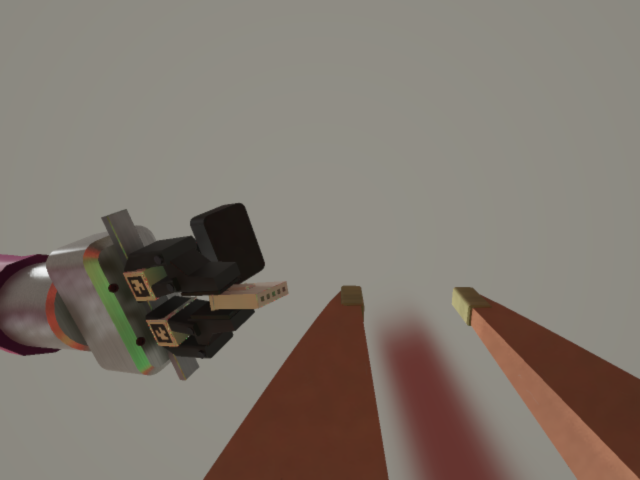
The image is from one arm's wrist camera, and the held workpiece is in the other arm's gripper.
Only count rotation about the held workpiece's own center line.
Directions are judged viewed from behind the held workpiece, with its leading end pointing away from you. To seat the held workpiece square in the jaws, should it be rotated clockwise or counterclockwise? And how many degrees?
15 degrees clockwise
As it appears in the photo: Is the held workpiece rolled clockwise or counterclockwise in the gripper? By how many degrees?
15 degrees clockwise
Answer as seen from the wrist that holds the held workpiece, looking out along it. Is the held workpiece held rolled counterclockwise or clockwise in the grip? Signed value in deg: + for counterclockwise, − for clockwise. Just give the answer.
15
